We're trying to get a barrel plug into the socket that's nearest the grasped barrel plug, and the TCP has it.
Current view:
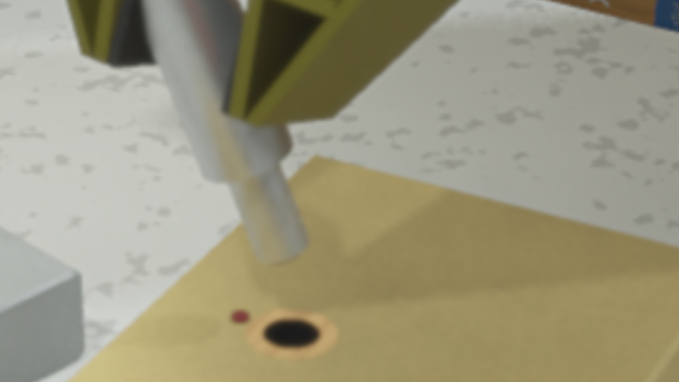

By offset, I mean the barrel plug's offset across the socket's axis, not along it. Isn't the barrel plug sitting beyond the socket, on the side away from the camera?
Yes

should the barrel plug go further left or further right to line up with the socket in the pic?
further right

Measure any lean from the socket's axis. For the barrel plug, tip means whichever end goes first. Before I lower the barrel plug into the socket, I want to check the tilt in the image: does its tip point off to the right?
Yes

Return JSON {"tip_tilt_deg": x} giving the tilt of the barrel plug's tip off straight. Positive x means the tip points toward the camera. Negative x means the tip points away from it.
{"tip_tilt_deg": 4}

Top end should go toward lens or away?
toward

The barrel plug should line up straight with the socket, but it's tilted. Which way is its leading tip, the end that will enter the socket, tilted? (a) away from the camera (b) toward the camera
b
